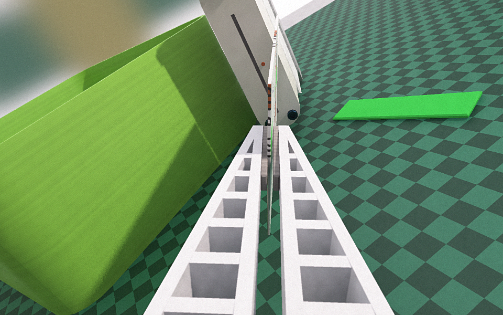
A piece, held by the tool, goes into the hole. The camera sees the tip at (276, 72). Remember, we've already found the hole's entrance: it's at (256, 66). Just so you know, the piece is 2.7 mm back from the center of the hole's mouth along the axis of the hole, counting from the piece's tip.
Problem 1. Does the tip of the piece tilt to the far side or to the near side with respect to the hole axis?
near side
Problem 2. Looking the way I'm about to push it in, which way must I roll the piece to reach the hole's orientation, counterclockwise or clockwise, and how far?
Counterclockwise, 24°.
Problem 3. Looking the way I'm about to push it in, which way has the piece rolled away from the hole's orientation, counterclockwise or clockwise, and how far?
Clockwise, 24°.
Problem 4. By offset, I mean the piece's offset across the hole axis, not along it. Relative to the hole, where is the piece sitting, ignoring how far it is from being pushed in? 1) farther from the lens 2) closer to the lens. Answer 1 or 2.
1
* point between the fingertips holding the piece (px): (270, 132)
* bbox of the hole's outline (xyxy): [231, 14, 278, 112]
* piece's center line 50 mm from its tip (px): (273, 116)
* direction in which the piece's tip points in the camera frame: [0.09, -0.54, 0.84]
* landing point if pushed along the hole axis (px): (276, 70)
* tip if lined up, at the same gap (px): (256, 68)
